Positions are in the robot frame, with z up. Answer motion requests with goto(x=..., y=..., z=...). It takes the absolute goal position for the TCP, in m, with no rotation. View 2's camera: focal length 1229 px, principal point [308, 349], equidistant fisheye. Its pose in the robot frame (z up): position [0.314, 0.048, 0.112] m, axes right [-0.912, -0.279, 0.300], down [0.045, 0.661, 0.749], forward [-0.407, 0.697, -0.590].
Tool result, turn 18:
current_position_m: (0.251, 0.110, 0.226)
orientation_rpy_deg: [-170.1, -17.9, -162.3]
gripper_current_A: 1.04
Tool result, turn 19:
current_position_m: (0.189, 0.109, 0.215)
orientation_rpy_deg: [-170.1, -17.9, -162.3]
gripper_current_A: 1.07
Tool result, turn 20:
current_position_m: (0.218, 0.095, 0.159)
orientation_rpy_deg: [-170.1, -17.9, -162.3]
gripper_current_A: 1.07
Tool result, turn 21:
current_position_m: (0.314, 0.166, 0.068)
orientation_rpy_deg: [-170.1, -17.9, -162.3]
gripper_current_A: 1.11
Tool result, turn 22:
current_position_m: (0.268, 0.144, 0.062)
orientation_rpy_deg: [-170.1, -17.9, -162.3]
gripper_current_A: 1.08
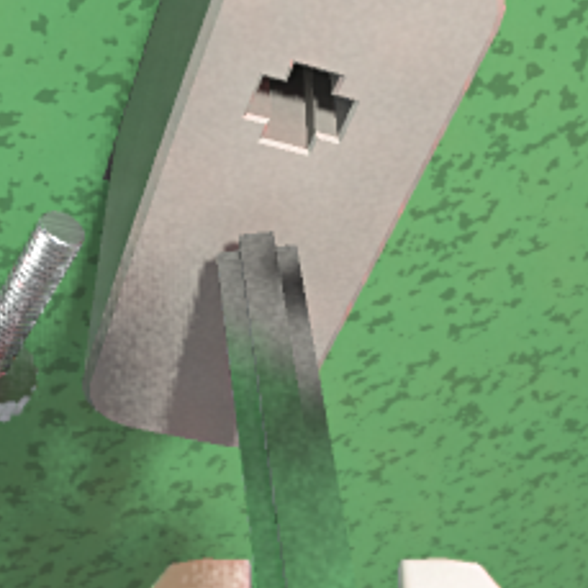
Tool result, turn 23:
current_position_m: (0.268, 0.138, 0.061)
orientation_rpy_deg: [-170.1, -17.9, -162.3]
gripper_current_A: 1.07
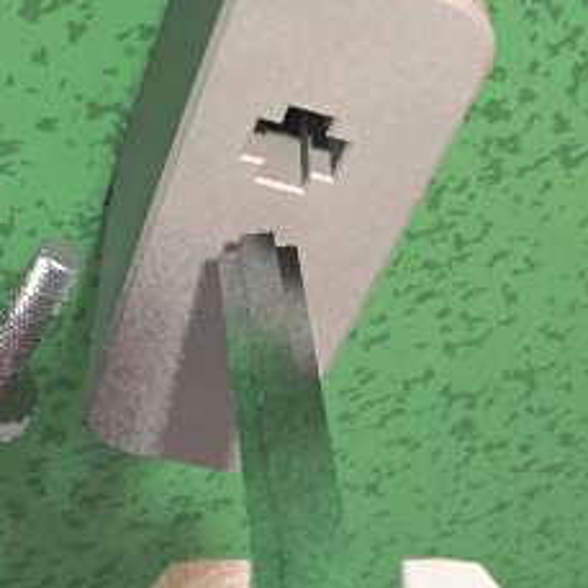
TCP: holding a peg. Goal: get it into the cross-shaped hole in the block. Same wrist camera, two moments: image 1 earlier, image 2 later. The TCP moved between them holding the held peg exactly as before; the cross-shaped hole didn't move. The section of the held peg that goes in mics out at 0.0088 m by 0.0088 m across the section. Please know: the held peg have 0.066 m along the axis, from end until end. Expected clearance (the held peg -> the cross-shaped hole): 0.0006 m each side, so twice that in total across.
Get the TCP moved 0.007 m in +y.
goto(x=0.268, y=0.145, z=0.061)
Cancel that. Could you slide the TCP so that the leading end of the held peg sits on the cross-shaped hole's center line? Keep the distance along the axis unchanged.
goto(x=0.267, y=0.126, z=0.061)
